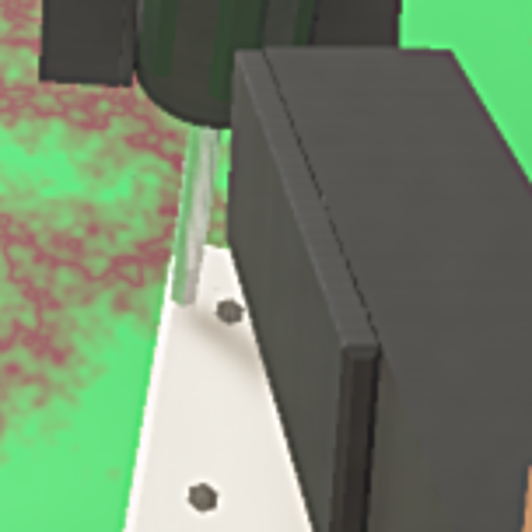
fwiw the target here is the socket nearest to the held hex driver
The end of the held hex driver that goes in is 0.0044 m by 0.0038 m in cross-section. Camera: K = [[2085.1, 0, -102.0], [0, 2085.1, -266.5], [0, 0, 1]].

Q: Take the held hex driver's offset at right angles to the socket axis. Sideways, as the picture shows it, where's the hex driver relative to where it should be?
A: Too far left
